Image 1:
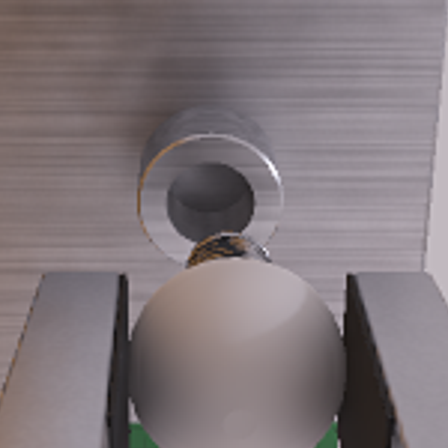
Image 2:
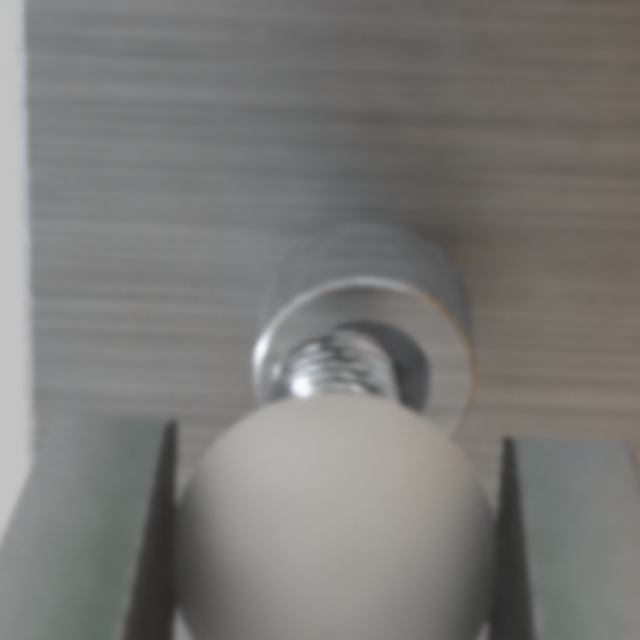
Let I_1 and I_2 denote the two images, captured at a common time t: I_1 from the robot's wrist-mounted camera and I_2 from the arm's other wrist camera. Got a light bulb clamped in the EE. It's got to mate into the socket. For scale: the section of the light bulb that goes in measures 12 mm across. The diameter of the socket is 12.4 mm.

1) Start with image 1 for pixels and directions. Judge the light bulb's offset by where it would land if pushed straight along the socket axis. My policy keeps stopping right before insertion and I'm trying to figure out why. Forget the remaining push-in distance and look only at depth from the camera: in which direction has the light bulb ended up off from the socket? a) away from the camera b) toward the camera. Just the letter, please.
a

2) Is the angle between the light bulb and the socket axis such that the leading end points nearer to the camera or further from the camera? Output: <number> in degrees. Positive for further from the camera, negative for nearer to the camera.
1

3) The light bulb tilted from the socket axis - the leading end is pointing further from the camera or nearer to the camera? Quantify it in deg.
further, 1°
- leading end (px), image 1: [229, 270]
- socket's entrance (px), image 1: [210, 204]
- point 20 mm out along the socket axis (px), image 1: [213, 264]
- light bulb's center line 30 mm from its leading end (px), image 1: [236, 381]
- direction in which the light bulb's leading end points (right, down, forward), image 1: [0.01, -0.41, 0.91]
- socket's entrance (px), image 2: [364, 380]
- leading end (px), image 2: [339, 387]
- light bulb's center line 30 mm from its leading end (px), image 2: [333, 579]
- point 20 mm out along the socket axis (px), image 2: [362, 490]
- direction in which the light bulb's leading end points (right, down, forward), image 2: [0.04, -0.46, 0.89]
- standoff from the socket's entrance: 11.0 mm
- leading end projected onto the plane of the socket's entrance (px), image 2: [341, 330]
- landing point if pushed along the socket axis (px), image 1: [226, 237]

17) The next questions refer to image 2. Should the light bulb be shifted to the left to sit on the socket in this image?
No

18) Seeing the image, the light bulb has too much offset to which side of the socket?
The left
